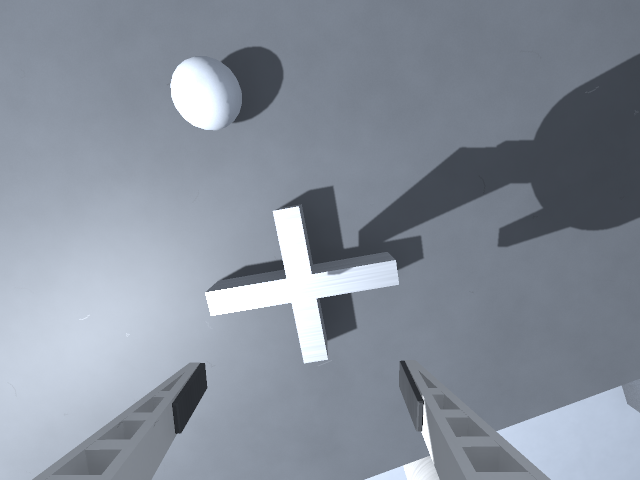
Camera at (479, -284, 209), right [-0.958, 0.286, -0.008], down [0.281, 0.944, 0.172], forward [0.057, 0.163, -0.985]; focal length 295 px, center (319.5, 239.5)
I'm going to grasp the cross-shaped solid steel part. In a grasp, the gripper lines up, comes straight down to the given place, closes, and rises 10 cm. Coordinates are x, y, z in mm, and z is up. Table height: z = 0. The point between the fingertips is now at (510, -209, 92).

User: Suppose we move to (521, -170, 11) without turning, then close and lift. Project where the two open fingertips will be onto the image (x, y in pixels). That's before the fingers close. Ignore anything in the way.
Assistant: (254, 357) and (369, 355)

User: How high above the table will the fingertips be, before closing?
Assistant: 11 mm

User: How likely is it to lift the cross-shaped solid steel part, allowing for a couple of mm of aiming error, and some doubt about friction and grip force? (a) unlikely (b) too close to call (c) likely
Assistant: b
